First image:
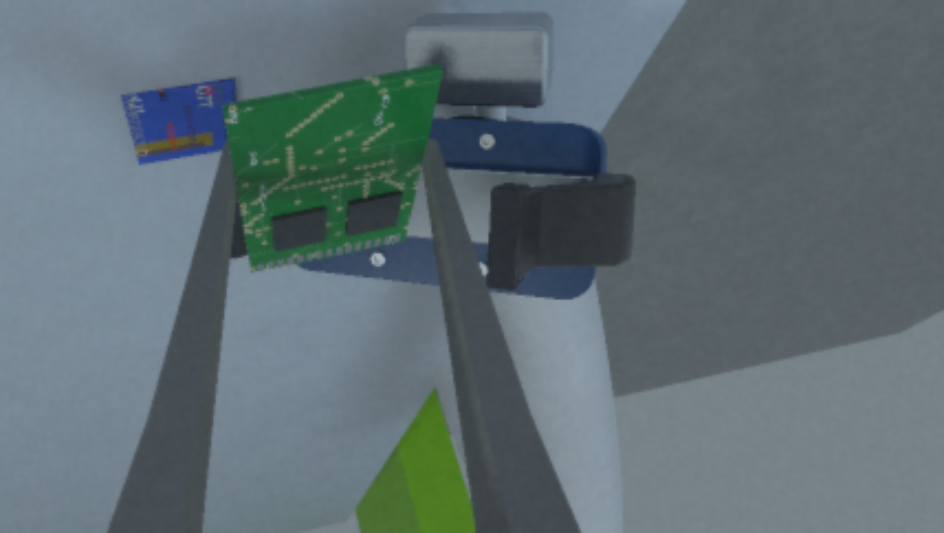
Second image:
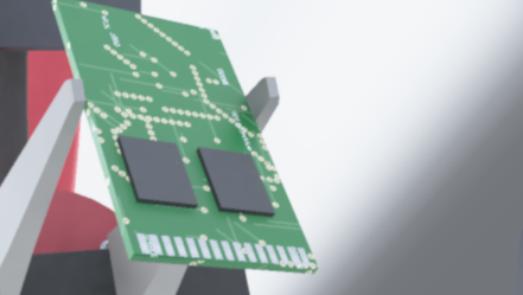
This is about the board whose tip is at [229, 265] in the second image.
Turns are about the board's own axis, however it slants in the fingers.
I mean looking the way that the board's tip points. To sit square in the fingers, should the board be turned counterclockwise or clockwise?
clockwise
